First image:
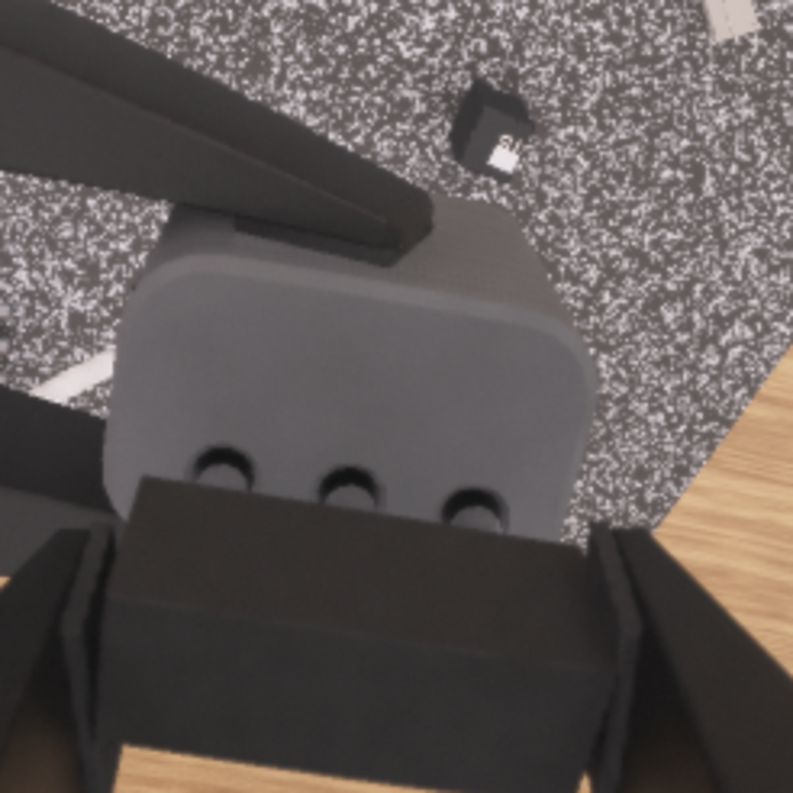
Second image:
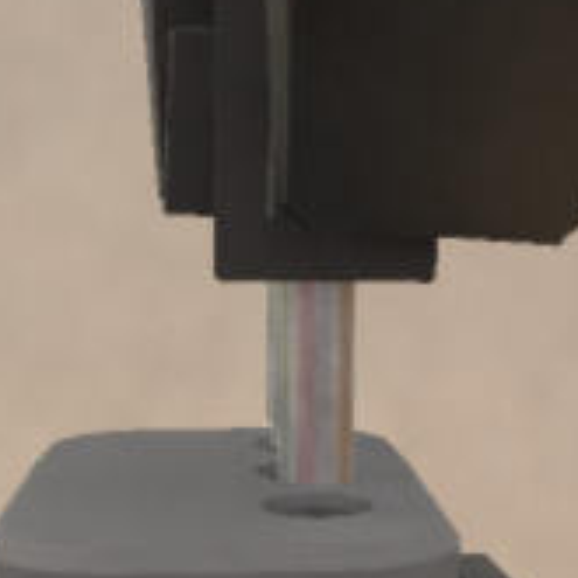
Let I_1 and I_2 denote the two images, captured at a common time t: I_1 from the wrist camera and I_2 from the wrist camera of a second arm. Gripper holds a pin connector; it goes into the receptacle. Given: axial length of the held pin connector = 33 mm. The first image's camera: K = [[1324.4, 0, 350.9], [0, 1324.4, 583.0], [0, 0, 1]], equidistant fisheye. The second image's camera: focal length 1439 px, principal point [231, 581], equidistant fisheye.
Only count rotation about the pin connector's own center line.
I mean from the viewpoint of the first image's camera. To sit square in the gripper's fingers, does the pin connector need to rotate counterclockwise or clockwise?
Counterclockwise

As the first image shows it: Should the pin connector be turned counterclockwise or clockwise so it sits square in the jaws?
Counterclockwise
